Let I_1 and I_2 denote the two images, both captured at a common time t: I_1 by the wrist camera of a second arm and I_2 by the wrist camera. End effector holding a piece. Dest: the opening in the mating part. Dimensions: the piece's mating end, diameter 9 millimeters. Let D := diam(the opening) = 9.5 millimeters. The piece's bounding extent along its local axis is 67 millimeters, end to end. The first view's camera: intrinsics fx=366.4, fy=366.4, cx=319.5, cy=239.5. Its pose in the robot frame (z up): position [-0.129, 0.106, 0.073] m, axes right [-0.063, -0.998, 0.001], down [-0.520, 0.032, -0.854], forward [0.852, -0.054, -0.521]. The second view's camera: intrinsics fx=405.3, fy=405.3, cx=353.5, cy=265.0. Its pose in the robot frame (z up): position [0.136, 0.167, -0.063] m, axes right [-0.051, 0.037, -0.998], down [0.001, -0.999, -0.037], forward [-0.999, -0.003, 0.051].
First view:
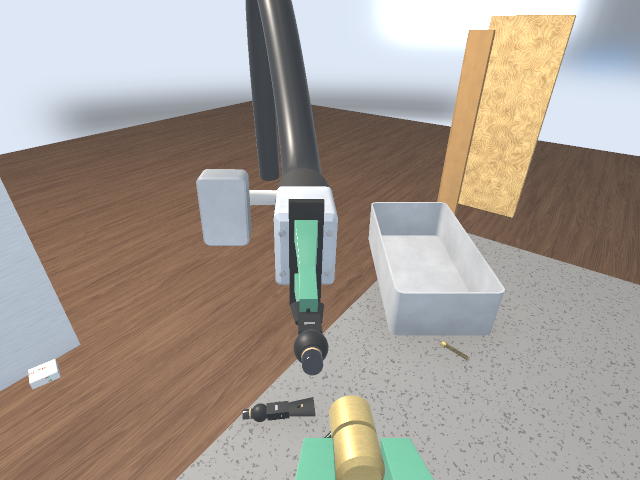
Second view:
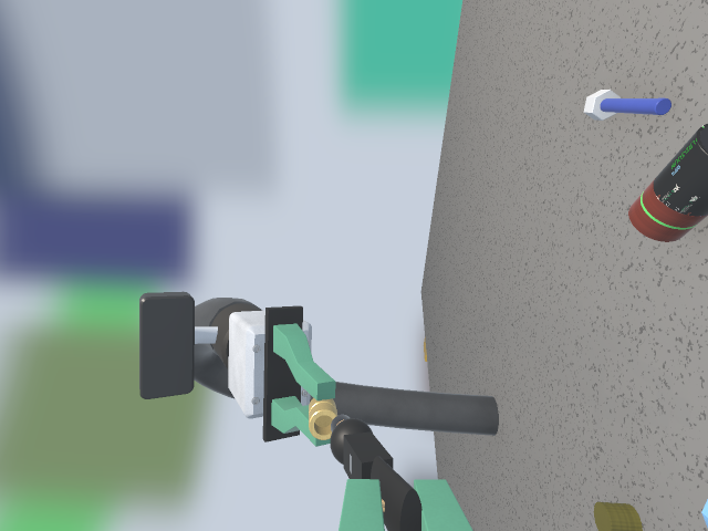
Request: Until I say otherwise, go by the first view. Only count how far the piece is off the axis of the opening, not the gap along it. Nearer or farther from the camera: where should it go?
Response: nearer
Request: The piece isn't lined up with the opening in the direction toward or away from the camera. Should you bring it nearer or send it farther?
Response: Nearer
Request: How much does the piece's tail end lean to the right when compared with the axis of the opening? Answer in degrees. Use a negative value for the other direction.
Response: -1
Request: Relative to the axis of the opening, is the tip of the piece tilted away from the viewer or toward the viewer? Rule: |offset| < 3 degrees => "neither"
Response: toward
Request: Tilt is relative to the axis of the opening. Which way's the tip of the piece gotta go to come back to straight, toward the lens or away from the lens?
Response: Away
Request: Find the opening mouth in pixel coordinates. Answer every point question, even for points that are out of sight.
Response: (349, 410)
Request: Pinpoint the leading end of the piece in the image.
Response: (312, 366)
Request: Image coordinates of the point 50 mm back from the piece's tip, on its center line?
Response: (308, 317)
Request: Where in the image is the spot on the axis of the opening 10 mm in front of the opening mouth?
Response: (346, 388)
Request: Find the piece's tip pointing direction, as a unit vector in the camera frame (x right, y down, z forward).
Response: [0.07, 0.21, -0.98]
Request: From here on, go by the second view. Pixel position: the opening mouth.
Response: (324, 425)
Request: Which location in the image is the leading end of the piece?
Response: (341, 425)
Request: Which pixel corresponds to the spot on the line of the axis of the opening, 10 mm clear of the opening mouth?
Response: (325, 434)
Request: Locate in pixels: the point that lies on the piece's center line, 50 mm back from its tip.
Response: (386, 493)
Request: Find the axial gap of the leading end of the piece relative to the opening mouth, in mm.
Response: 28.9 mm
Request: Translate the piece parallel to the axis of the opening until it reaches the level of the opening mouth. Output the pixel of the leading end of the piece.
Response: (335, 400)
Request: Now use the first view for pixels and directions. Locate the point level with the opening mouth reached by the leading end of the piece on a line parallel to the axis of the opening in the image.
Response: (316, 423)
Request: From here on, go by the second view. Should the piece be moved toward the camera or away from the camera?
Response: away from the camera
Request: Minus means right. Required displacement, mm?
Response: 7.2 mm
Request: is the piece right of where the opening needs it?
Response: yes
